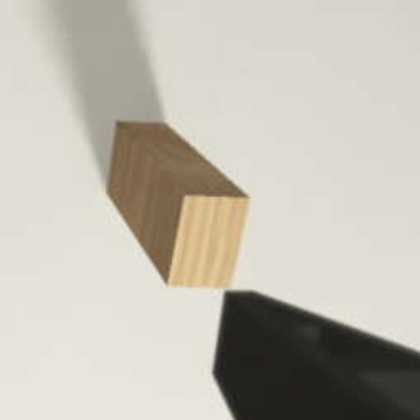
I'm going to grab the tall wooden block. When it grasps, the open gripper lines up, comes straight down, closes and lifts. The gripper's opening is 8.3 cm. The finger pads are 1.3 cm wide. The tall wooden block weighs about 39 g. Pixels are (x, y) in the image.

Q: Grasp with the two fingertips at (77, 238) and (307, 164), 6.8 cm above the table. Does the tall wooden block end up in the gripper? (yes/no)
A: yes
